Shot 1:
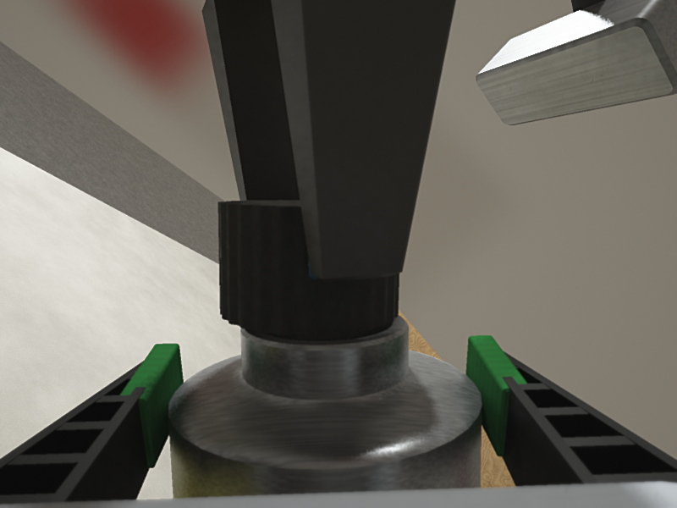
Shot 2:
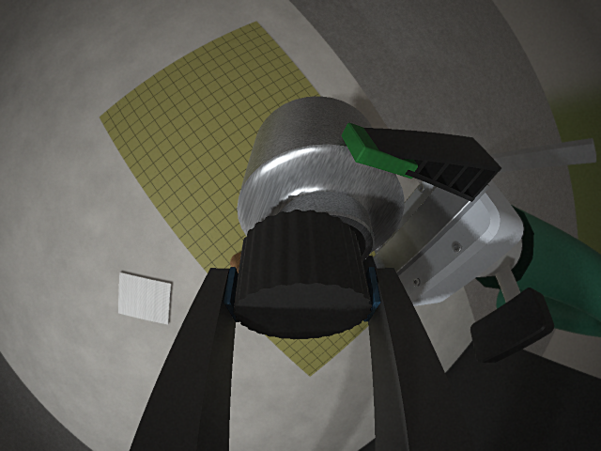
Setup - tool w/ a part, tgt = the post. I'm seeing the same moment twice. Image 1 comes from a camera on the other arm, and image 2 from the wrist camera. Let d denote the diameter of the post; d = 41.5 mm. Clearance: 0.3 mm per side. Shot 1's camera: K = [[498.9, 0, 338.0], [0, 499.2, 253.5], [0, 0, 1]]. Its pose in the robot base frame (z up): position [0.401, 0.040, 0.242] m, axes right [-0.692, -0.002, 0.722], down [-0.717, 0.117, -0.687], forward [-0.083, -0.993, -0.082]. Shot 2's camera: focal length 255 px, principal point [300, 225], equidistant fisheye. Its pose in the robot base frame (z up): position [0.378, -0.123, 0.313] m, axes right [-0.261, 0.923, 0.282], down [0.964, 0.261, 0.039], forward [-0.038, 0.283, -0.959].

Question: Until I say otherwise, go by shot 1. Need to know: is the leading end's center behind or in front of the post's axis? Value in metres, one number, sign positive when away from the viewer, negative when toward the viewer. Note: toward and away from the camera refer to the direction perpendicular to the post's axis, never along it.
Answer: 0.0089
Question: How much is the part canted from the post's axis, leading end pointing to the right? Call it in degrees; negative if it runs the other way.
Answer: -2
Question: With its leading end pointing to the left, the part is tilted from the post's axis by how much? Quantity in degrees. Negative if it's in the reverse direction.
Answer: 2
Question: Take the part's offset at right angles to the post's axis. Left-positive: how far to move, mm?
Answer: -3.7 mm
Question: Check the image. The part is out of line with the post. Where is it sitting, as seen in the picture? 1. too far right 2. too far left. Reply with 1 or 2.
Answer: 2
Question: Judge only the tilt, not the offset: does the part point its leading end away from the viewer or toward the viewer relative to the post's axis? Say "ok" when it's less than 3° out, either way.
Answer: ok
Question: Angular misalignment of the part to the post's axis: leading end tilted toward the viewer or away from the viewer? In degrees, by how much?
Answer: 1° away
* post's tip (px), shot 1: [324, 321]
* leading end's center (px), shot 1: [310, 309]
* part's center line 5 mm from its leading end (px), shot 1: [310, 291]
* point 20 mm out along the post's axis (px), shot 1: [323, 241]
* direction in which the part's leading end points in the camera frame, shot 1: [-0.01, 0.99, 0.14]
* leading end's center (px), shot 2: [300, 252]
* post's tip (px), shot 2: [324, 249]
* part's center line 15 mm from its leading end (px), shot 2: [301, 284]
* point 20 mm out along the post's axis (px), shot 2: [327, 293]
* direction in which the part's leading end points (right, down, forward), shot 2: [-0.03, -0.72, 0.69]
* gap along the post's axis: 0.0010 m
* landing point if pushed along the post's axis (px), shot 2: [300, 250]
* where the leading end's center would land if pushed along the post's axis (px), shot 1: [310, 313]
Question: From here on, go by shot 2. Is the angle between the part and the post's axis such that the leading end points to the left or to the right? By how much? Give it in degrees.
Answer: 2° left
